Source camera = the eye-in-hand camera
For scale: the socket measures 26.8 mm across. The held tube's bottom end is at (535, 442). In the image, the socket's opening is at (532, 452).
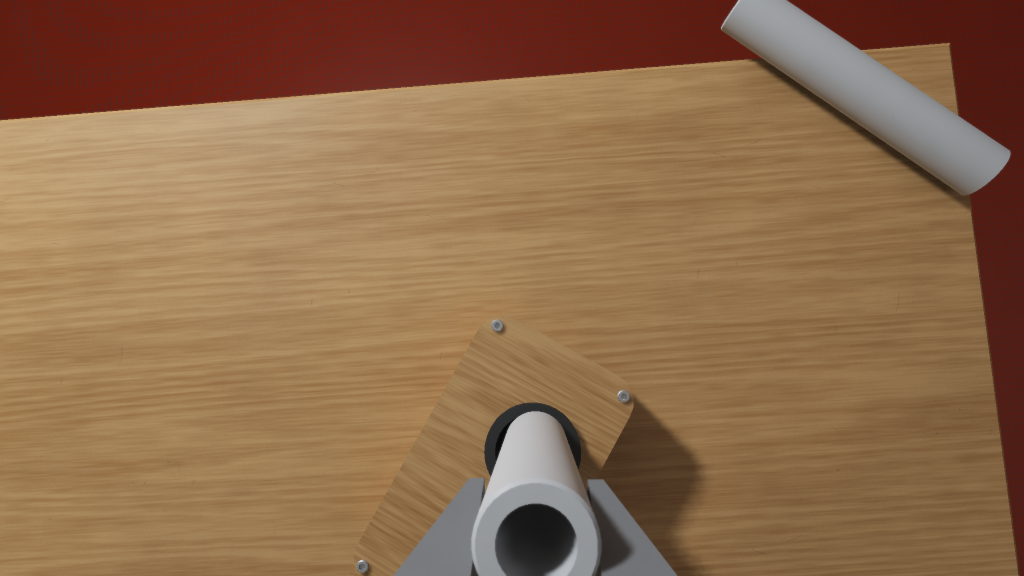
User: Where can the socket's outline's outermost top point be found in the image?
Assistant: (532, 414)
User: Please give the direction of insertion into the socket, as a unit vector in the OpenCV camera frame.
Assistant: [0.04, 0.08, 1.00]
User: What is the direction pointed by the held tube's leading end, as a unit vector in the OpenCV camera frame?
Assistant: [0.03, 0.09, 0.99]
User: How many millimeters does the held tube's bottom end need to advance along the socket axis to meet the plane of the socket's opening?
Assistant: Unclear from nearly end-on: probably 0 to 13 mm. A side view would settle it.
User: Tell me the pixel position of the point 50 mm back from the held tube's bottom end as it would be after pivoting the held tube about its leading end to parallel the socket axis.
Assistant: (535, 471)
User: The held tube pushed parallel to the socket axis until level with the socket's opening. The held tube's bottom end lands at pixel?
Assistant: (535, 441)
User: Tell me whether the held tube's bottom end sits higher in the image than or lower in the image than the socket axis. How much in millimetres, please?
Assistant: Higher, 4 mm
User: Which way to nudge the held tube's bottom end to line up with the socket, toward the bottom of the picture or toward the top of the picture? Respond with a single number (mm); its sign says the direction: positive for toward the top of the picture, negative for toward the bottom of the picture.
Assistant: -4
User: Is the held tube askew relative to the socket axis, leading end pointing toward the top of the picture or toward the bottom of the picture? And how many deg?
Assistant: Down, 1 deg
